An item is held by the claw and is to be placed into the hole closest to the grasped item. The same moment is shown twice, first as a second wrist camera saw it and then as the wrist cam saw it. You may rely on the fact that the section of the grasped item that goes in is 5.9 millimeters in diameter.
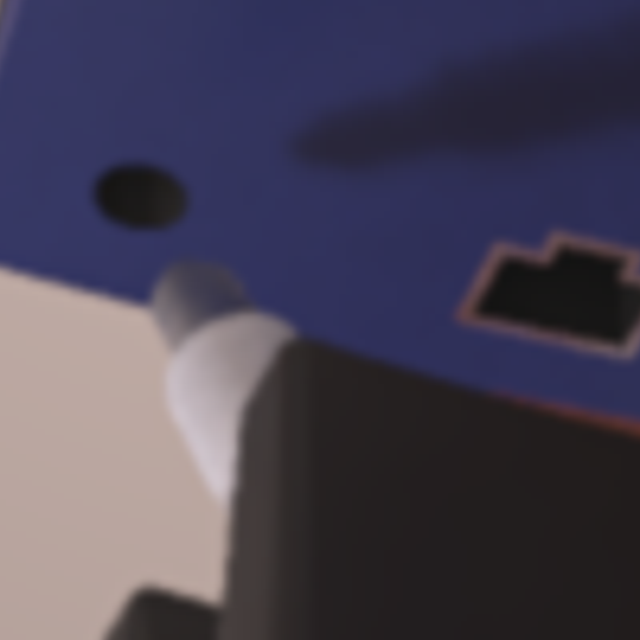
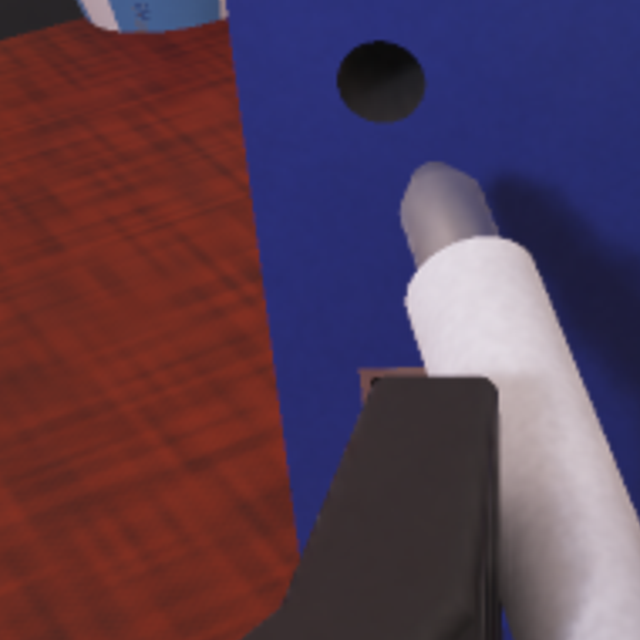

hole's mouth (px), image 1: x=140, y=197
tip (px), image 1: x=183, y=278
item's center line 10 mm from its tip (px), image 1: x=230, y=363
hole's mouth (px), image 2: x=381, y=82
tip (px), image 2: x=431, y=177
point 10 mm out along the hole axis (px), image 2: x=358, y=140
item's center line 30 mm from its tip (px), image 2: x=551, y=509
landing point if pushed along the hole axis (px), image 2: x=451, y=110
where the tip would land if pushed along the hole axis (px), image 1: x=197, y=158
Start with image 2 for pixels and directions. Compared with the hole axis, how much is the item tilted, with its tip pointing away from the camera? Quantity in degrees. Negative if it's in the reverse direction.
-7
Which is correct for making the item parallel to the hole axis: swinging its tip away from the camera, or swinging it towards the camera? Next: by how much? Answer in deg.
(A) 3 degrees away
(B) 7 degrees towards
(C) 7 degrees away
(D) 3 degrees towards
C
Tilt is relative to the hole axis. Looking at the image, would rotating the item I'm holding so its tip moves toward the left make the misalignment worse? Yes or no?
Yes
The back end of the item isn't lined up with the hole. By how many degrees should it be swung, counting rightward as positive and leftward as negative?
-24°
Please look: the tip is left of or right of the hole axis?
right
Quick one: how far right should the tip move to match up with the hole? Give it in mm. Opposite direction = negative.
-5.7
